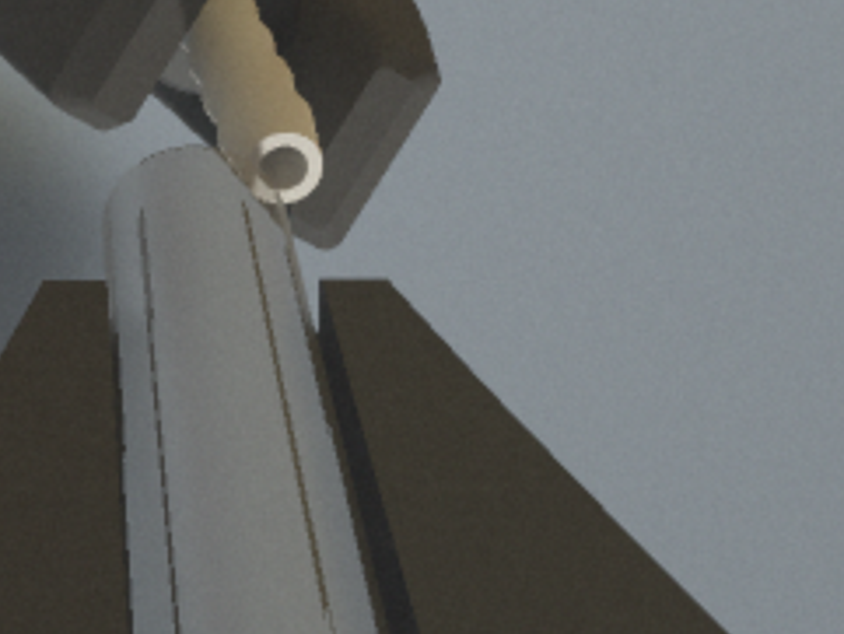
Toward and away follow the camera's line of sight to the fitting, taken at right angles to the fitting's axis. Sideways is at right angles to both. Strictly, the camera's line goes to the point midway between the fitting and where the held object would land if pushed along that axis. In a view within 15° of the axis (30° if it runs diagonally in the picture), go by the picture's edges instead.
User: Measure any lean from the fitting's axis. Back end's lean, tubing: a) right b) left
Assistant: b

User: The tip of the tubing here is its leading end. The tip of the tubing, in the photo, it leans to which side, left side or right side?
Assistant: right

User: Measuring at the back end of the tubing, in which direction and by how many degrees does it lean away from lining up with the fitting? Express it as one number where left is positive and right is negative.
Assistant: +6°

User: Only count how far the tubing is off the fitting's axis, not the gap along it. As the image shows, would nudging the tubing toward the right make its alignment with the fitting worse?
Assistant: No
